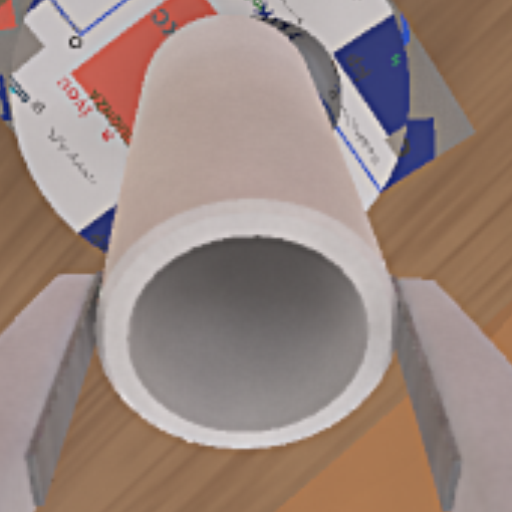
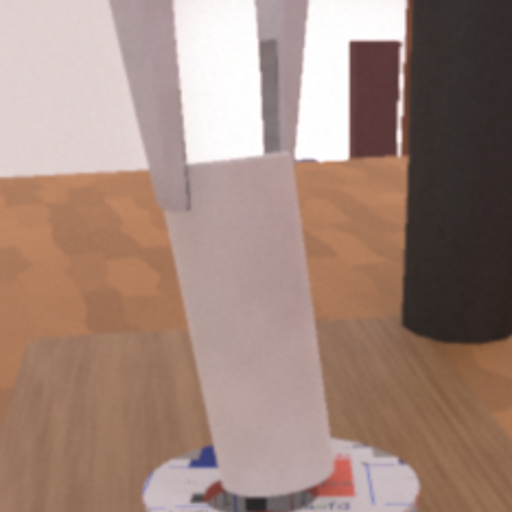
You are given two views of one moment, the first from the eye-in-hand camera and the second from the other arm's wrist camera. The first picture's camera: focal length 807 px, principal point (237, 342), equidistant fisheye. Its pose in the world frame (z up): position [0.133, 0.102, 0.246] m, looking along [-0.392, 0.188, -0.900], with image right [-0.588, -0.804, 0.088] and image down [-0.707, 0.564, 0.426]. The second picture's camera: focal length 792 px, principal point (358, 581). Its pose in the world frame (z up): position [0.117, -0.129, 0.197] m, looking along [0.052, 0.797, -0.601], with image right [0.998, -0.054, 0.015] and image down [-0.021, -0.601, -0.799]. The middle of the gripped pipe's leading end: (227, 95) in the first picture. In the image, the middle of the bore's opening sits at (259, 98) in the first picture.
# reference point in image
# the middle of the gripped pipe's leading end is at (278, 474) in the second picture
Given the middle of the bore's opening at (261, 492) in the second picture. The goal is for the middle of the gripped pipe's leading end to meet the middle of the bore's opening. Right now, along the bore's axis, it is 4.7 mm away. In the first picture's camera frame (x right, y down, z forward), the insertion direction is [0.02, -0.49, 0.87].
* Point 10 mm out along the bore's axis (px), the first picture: (260, 108)
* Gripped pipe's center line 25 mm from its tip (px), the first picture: (230, 135)
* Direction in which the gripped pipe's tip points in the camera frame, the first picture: [-0.04, -0.59, 0.81]
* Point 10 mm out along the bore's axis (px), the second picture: (260, 464)
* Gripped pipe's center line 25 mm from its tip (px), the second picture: (265, 401)
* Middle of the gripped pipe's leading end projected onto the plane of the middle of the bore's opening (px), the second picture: (278, 486)
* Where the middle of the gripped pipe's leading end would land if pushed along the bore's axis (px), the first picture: (227, 91)
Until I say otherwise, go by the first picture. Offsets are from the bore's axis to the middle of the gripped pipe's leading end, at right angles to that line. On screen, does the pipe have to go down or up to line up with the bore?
Down
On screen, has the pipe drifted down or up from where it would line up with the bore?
Up
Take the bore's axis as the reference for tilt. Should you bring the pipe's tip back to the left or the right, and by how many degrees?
The right, 3.1°
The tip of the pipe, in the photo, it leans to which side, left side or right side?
left
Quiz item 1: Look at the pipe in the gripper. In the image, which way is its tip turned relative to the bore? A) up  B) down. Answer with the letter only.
A
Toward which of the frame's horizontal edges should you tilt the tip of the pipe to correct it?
Toward the bottom edge
